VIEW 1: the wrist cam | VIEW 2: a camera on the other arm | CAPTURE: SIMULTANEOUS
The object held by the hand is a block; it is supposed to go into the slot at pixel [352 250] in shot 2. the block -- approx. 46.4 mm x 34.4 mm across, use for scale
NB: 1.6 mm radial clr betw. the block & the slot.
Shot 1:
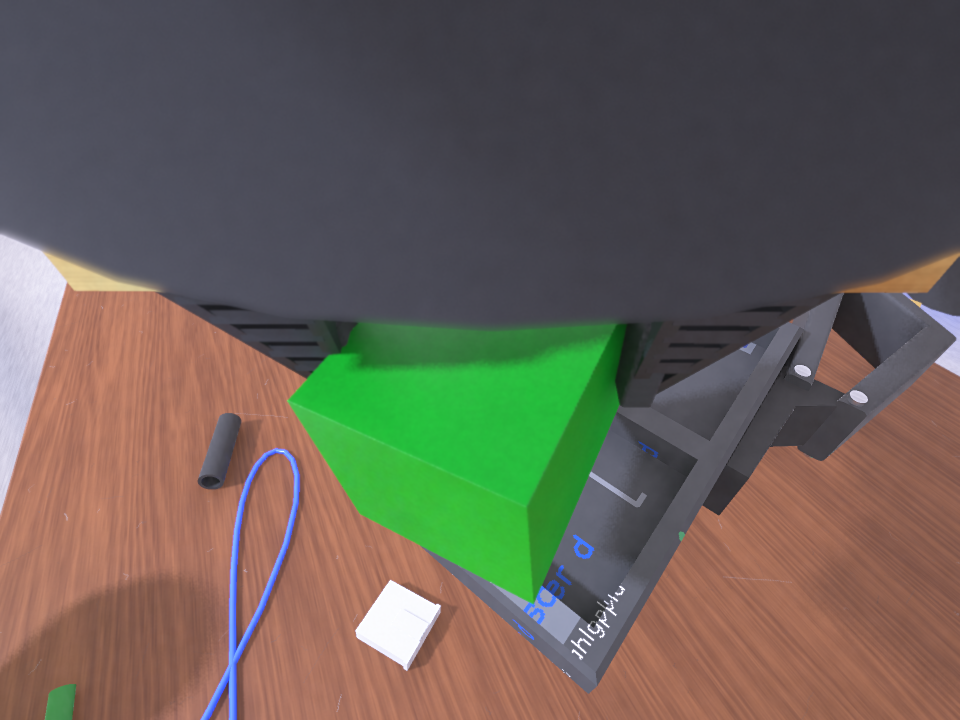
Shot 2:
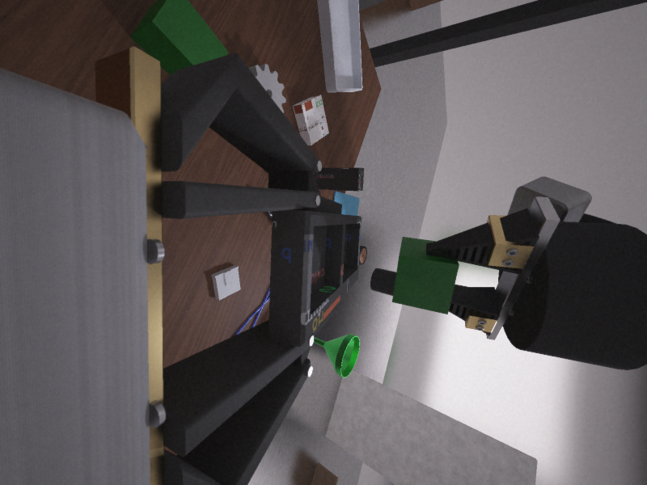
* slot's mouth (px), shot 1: (581,488)
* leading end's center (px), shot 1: (501,447)
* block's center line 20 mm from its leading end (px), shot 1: (493,383)
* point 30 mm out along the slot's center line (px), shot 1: (598,425)
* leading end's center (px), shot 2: (397,266)
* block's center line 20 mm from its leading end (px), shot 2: (426,271)
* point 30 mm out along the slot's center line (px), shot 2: (395,253)
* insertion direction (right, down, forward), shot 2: [-0.94, -0.07, 0.33]
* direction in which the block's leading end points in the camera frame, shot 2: [-0.93, -0.14, 0.32]
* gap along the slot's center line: 31.5 mm
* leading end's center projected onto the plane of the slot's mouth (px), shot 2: (355,262)
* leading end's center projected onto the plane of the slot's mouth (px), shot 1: (503,511)
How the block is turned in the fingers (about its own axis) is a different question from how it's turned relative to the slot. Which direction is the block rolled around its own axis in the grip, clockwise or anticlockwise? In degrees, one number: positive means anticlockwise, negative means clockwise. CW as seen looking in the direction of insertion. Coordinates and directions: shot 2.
-27
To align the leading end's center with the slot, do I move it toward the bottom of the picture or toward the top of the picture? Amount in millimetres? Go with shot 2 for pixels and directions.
8.9 mm up
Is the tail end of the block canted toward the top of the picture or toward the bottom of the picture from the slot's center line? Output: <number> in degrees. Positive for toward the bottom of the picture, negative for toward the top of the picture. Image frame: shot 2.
4
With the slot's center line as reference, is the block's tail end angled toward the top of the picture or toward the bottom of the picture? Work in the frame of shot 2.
down
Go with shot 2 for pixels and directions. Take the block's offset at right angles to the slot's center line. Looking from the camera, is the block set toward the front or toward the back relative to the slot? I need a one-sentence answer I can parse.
It is set toward the back.
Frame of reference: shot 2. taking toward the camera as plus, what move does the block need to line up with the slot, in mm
+18.3 mm
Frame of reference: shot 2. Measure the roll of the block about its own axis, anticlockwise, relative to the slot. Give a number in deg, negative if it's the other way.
12
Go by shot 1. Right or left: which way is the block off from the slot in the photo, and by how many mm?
Left, 18.2 mm
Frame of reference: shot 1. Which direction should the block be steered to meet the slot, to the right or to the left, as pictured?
It should be steered to the right.
